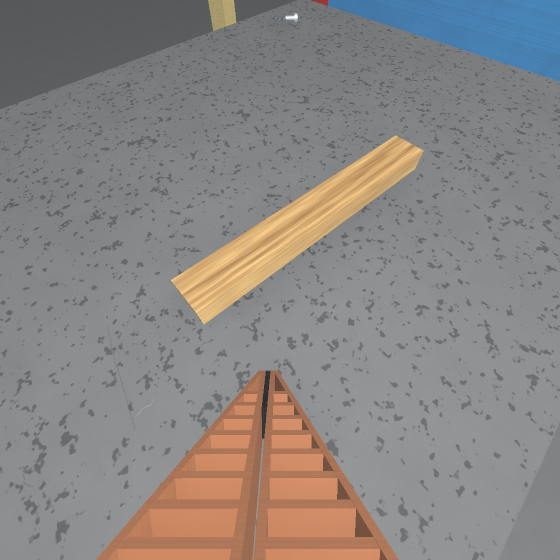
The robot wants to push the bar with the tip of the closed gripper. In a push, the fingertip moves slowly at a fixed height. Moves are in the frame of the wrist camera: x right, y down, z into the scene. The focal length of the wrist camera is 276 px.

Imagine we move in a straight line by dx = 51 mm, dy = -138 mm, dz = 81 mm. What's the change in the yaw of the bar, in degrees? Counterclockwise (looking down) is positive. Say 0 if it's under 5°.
0

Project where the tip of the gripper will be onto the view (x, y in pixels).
(328, 197)
